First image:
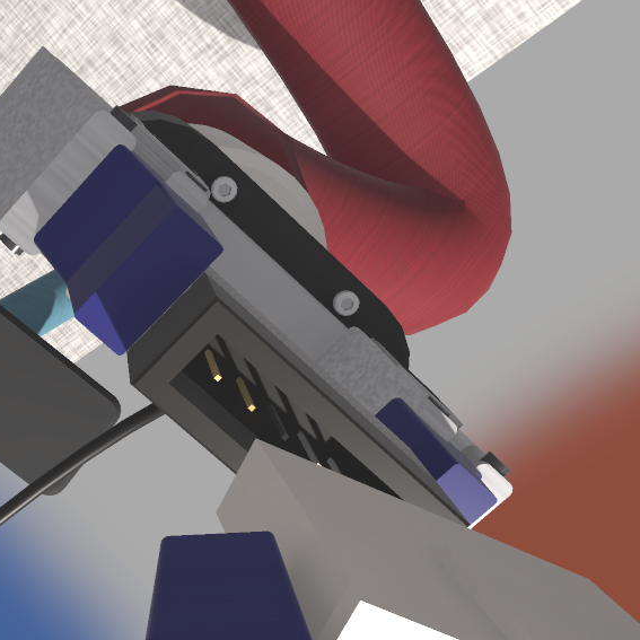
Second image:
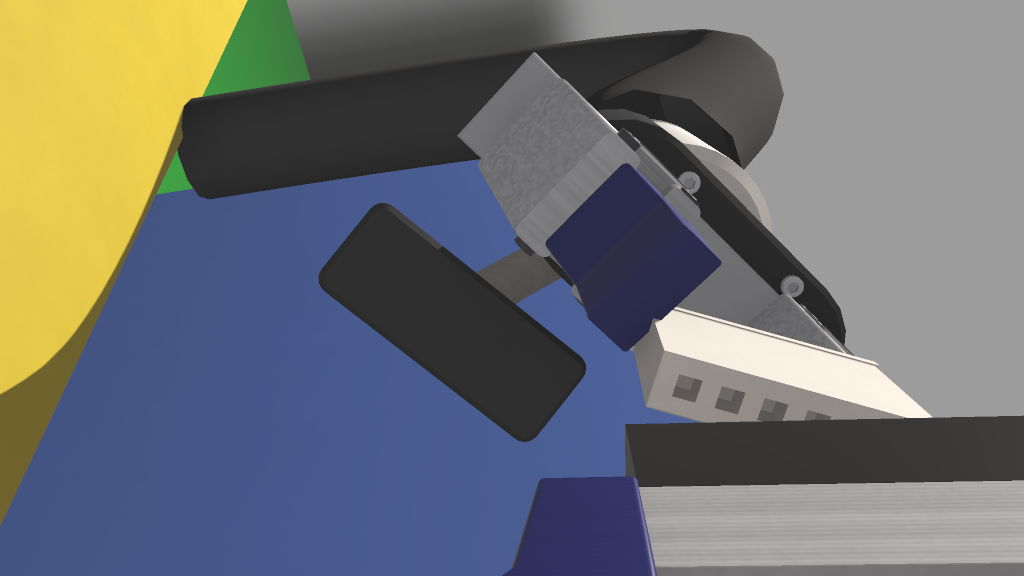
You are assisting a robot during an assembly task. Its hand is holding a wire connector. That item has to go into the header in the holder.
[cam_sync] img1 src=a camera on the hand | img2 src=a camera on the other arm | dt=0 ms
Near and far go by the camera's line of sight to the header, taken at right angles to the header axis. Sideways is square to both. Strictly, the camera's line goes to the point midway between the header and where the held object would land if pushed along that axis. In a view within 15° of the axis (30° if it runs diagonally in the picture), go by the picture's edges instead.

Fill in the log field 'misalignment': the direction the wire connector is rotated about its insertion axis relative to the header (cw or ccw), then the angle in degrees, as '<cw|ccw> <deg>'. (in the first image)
ccw 17

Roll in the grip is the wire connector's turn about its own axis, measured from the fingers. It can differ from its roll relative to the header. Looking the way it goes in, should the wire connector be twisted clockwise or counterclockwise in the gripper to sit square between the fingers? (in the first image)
It should be twisted counterclockwise in the gripper.

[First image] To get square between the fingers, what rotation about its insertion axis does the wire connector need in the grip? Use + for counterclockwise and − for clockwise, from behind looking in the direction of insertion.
29°

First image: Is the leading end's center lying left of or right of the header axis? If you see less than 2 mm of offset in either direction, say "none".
Right

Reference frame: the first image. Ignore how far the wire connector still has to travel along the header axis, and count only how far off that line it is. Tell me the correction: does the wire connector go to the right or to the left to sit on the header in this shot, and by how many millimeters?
To the left, 4.9 millimeters

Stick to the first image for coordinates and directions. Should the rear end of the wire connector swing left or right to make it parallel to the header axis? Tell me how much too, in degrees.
Left, 5°

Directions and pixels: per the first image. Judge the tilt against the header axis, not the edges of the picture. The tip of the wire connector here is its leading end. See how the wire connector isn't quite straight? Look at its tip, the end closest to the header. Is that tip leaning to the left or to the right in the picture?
Left
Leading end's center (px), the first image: (405, 544)
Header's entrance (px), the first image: (304, 456)
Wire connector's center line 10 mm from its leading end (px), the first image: (451, 600)
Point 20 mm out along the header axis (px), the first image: (346, 539)
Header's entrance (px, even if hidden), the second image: (843, 483)
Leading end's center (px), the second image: (794, 418)
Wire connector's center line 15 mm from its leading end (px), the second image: (768, 381)
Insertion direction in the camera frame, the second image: [-0.04, 0.30, -0.95]
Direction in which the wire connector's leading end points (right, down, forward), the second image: [-0.08, 0.22, -0.97]
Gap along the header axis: 24.1 mm
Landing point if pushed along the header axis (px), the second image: (860, 520)
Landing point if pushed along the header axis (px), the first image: (341, 443)
